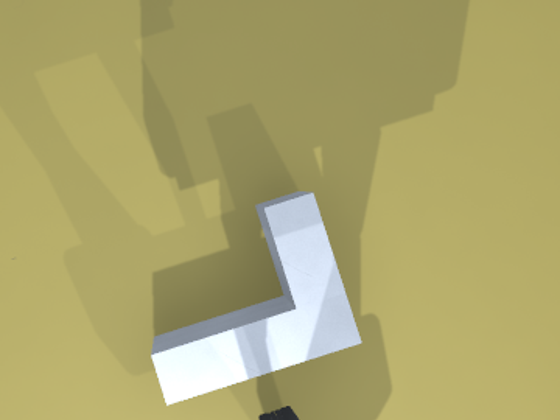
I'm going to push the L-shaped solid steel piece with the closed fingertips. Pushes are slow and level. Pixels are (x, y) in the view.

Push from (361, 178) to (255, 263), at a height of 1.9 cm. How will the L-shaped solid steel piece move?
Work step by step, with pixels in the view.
In the view, it goes mostly left.
The center of mass is at (267, 307).
The push's line passes above the center of mass.
Pushing left, above the center of mass, turns it counterclockwise.
Answer: It slides, and turns counterclockwise by about 20° (seen from above).
